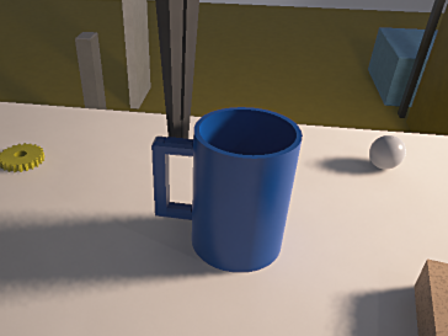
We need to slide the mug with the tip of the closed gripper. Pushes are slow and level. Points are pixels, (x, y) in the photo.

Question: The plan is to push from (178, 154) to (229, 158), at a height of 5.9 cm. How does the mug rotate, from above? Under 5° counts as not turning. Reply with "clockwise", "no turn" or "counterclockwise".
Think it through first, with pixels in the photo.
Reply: In the photo, it goes mostly right.
The center of mass is at (231, 196). Projected to the push's height, it's at (233, 174).
The push's line passes above the center of mass.
Pushing right, above the center of mass, turns it clockwise.
Answer: clockwise
